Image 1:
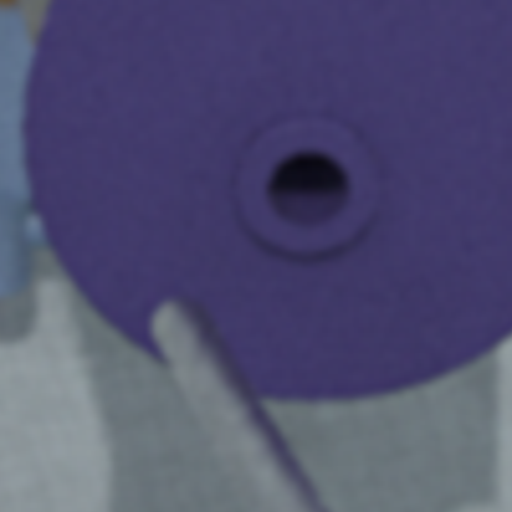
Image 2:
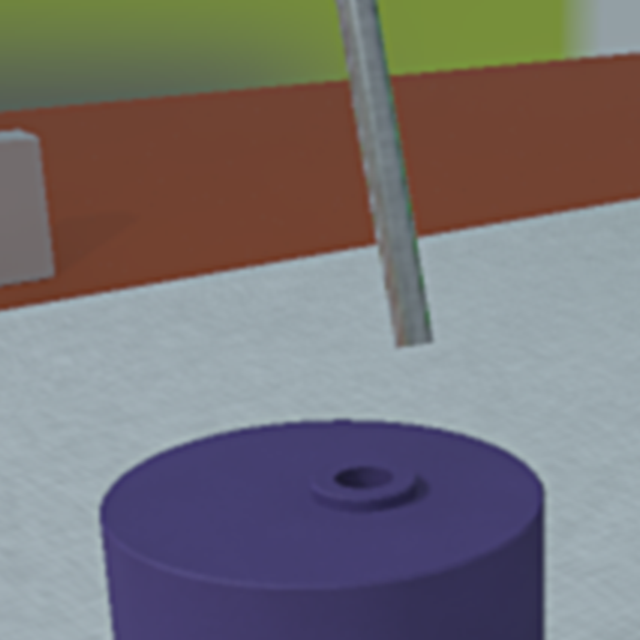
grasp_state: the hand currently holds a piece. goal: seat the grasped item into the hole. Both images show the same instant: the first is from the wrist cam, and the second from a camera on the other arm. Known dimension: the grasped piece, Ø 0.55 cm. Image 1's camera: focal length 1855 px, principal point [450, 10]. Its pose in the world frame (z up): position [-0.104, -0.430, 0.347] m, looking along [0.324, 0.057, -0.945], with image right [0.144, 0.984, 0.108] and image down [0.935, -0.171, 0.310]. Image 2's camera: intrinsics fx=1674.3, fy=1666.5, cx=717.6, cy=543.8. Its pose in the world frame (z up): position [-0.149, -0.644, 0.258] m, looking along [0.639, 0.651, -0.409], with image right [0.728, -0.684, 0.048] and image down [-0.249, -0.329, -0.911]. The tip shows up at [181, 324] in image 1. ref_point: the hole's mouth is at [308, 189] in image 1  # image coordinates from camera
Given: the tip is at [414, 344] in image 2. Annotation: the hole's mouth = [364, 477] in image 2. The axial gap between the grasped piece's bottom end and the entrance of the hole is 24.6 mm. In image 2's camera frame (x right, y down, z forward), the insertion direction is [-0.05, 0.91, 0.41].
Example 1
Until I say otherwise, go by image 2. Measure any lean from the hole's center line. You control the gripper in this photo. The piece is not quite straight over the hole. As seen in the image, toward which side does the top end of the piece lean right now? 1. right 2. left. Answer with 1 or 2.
2
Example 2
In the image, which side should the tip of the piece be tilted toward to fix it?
Left
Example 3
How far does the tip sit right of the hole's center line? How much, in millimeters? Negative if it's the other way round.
7.9
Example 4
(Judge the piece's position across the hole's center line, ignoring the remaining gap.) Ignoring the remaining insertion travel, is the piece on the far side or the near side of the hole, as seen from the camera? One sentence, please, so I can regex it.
It is on the near side.
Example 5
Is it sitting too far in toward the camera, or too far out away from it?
Too far in toward the camera
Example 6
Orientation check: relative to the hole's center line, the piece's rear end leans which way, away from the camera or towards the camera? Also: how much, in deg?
away, 13 degrees
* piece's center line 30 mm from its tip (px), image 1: [267, 475]
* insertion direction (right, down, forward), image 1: [-0.11, -0.31, 0.94]
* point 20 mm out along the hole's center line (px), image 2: [358, 352]
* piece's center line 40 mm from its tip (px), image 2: [365, 55]
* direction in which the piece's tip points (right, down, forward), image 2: [0.13, 0.97, 0.22]
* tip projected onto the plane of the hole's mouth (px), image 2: [418, 503]
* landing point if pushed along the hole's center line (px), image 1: [187, 218]
